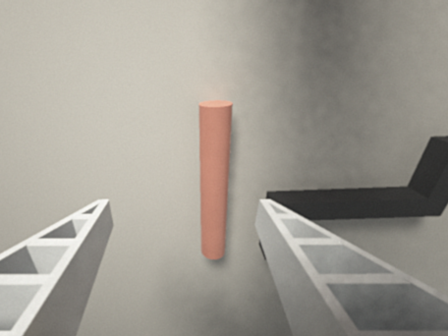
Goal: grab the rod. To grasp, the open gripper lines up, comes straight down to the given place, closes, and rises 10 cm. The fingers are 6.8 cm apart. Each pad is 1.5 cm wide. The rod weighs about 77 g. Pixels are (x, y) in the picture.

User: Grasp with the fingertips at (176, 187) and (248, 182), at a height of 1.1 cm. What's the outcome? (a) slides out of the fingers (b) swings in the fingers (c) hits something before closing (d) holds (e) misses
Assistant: d
